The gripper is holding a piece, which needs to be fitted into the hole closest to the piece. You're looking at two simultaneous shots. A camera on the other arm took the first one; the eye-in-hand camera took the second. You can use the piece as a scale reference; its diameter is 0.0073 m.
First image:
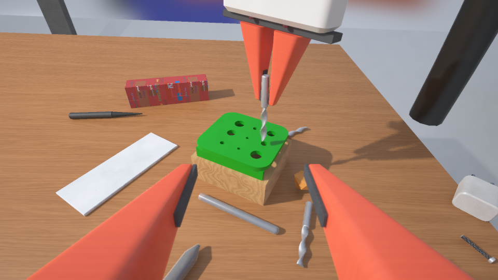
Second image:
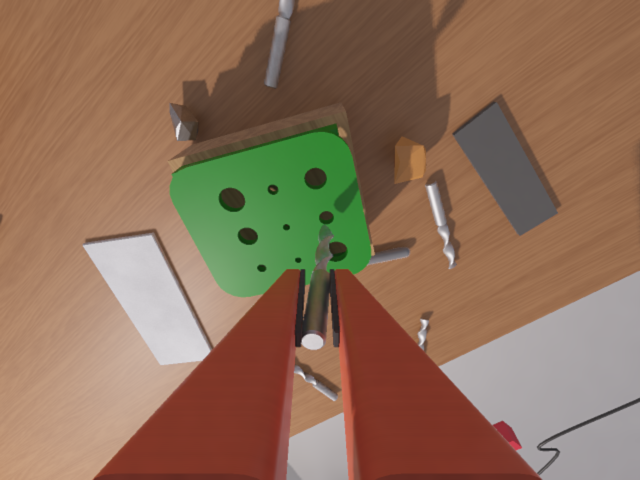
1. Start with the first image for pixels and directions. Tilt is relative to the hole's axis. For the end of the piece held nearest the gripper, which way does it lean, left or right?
left
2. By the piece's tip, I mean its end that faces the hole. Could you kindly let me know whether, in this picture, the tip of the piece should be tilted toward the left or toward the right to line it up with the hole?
The tip should be tilted toward the left.
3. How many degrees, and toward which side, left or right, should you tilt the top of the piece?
2 degrees, right
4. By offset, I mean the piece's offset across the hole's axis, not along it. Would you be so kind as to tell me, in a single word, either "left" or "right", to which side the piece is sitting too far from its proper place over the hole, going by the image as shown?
left
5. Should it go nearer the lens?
No
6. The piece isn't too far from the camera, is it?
No, it isn't.
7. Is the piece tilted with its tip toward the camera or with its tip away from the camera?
It's tilted 5° with its tip toward the camera.
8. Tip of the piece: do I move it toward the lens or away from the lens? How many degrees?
Away from the lens, 5°
